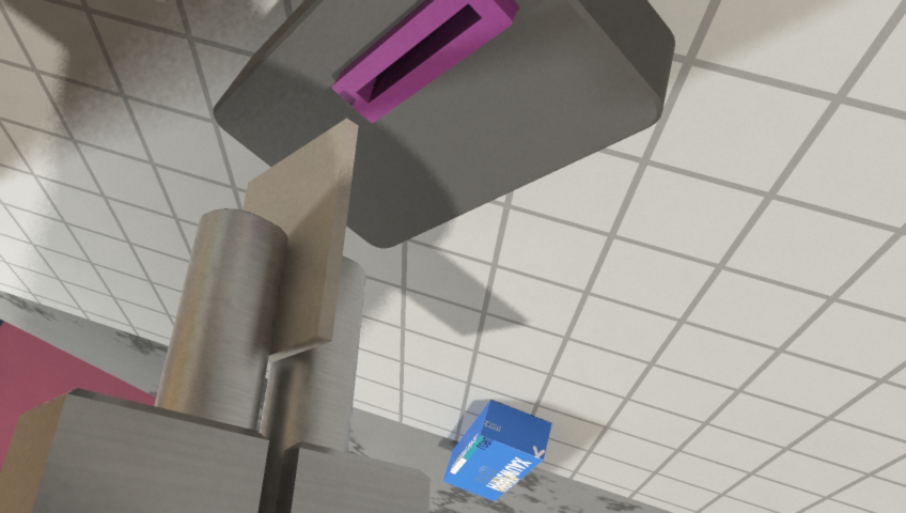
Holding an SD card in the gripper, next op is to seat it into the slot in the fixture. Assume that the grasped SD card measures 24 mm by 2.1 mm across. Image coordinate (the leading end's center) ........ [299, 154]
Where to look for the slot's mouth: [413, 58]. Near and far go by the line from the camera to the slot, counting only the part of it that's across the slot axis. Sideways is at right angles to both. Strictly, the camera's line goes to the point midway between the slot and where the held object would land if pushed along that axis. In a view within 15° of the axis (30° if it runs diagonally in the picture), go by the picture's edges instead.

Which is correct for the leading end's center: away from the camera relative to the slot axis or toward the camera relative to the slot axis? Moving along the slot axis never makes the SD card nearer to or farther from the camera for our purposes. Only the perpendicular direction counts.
away
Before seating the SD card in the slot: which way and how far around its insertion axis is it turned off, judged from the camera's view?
clockwise 6°
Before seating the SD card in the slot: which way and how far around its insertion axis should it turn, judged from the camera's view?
counterclockwise 6°
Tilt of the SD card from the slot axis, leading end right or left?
left
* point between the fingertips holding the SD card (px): [288, 249]
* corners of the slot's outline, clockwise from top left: [355, 92], [468, 3], [482, 18], [368, 103]
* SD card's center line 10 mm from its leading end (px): [290, 212]
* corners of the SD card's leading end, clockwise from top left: [248, 181], [346, 117], [358, 124], [259, 186]
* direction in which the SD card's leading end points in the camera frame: [0.03, -0.88, 0.47]
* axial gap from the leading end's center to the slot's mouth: 7.9 mm
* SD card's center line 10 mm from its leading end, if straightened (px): [269, 204]
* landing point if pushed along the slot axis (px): [321, 119]
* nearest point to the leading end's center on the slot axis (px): [392, 96]
